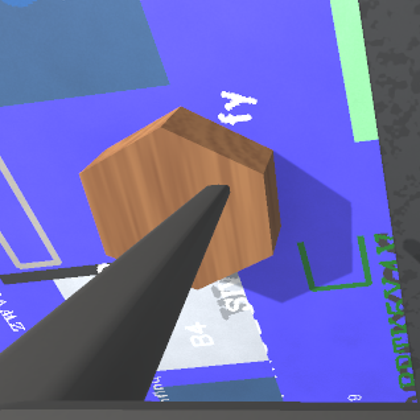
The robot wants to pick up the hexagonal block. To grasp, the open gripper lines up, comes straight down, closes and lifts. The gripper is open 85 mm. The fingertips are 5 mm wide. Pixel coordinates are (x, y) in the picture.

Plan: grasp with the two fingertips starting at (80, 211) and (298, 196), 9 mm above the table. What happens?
It's held firmly, and lifts cleanly.
